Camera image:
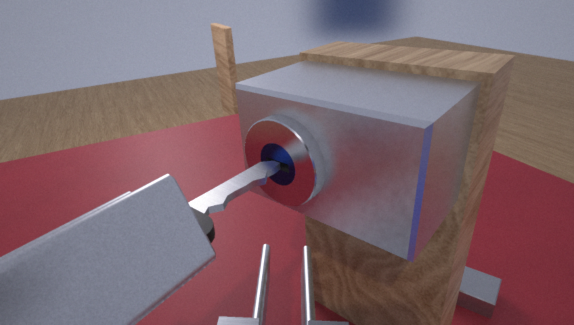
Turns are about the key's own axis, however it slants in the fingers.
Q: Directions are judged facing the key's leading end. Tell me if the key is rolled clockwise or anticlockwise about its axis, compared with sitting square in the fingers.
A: anticlockwise
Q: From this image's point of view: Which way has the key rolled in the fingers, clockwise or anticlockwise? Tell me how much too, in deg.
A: clockwise, 29.2 degrees
